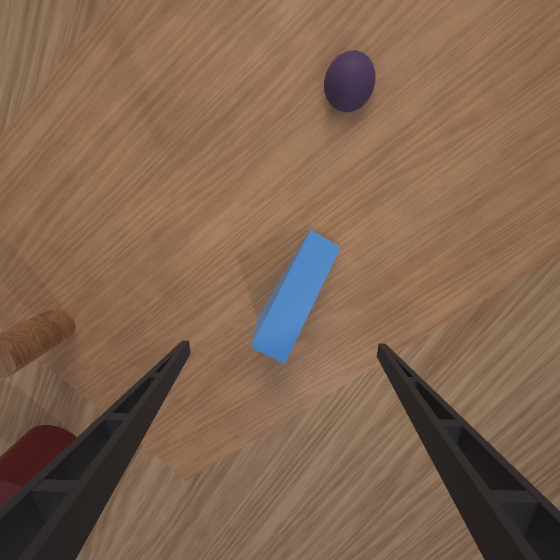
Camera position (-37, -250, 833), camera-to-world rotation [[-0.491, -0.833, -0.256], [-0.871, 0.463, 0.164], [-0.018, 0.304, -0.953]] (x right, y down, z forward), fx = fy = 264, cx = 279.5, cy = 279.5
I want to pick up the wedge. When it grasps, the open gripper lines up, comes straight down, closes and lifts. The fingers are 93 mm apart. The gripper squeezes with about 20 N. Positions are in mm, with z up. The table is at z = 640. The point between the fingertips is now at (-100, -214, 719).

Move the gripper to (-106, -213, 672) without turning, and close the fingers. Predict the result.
It slips out of the fingers as they lift.

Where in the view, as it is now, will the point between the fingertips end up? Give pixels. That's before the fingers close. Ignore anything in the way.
(286, 317)

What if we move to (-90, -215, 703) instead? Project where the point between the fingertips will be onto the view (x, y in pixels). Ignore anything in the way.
(275, 317)

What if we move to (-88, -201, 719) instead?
(248, 340)

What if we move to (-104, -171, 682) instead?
(228, 350)

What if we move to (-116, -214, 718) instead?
(298, 371)
